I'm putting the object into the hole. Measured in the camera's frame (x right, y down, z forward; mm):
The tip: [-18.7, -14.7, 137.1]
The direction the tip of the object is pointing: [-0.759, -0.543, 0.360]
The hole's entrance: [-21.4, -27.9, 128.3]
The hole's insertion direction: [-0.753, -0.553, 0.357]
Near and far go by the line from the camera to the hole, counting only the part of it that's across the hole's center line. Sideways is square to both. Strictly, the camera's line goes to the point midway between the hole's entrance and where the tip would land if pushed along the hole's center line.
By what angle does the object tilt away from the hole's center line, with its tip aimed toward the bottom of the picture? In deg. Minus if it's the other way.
1
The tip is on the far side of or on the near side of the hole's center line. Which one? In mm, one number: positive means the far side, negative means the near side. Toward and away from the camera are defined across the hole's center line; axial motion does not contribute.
11.4
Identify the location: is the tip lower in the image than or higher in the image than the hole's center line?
lower
